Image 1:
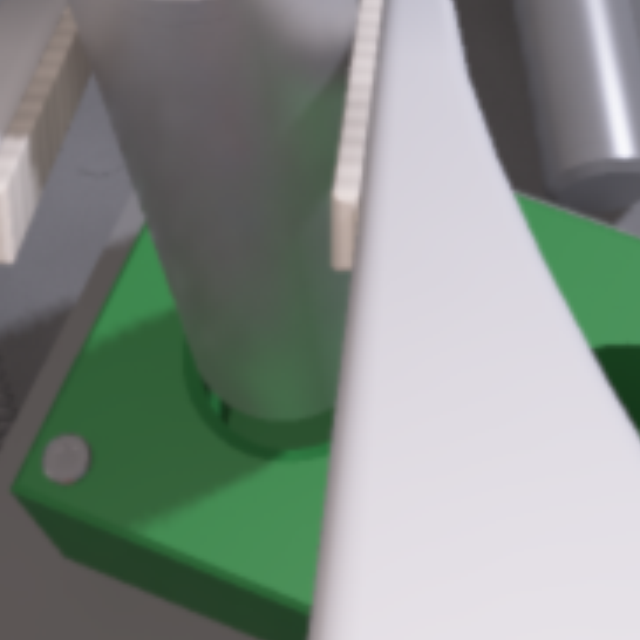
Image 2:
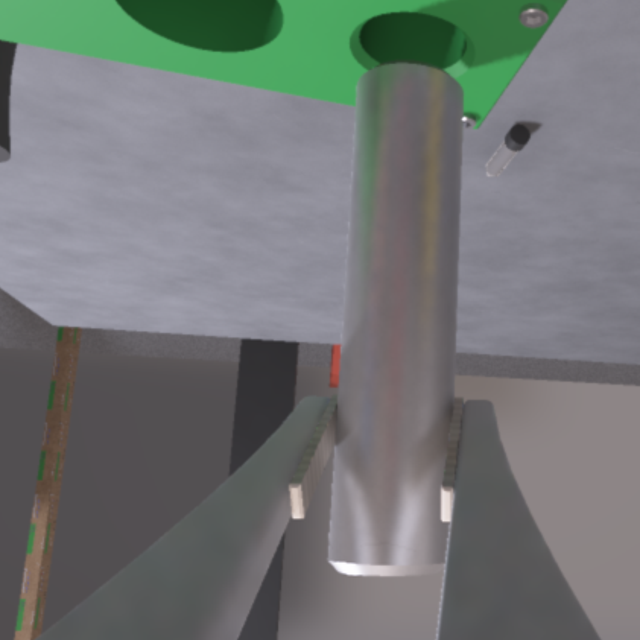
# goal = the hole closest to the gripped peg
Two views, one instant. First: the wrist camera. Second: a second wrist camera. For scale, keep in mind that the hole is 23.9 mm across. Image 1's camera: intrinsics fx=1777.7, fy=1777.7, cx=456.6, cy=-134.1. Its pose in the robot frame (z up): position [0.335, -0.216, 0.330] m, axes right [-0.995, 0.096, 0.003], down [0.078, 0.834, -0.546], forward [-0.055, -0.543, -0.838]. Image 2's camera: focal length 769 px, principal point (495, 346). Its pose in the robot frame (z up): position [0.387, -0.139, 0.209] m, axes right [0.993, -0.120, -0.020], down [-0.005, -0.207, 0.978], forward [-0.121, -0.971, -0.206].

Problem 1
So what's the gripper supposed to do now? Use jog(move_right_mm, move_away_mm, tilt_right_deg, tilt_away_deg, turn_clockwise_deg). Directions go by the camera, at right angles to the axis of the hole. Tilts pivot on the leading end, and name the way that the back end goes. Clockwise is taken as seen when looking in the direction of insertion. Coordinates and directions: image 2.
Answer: jog(0.0, 0.2, 0, -1, 0)
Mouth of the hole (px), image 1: (293, 349)
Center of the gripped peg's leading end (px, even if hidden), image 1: (288, 329)
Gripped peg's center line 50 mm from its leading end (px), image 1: (250, 155)
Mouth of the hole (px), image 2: (412, 51)
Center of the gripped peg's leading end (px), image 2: (411, 84)
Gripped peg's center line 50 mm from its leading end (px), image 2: (400, 304)
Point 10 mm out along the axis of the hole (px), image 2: (410, 92)
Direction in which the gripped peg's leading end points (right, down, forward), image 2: [0.02, -0.98, 0.19]
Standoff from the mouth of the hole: 8 mm
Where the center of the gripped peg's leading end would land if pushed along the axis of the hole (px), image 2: (412, 50)
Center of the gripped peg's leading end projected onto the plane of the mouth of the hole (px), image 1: (293, 350)
